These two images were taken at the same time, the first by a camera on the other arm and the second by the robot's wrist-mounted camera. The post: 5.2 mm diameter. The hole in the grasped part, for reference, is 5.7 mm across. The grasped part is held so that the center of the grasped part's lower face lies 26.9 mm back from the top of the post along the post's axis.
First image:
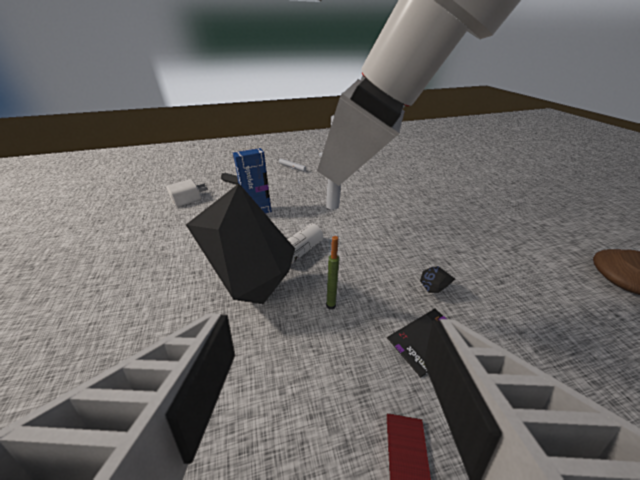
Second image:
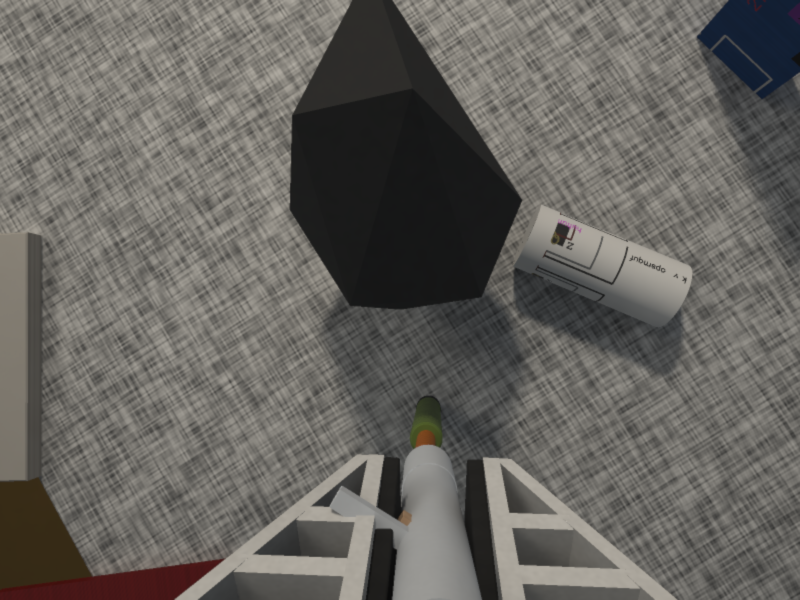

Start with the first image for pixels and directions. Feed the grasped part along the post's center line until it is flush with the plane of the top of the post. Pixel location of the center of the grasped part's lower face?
[331, 235]
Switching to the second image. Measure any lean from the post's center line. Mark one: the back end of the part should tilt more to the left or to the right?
left
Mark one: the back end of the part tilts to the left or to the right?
right
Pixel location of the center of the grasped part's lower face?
[428, 468]
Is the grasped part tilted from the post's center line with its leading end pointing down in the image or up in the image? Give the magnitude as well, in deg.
up, 1 degree
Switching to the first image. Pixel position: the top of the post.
[335, 237]
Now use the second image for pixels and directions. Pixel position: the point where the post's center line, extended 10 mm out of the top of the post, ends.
[424, 466]
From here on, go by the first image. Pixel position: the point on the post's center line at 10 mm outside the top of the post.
[336, 227]
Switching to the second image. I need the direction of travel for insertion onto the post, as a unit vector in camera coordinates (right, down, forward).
[0.06, 0.06, 1.00]
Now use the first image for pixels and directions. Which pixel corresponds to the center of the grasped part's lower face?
[332, 206]
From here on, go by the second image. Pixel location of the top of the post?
[424, 456]
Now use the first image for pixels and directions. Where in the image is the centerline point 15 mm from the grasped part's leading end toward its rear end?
[334, 187]
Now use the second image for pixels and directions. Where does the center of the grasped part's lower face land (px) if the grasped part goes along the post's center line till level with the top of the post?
[429, 441]
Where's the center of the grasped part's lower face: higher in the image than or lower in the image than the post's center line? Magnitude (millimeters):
higher, 4 mm
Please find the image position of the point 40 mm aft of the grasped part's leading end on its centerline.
[433, 555]
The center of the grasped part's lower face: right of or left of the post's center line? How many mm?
right, 1 mm
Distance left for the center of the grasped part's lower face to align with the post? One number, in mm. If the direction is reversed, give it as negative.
1
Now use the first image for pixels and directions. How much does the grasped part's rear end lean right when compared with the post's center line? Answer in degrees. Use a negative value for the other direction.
1
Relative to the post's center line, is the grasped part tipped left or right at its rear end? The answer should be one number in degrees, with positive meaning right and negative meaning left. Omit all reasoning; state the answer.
1
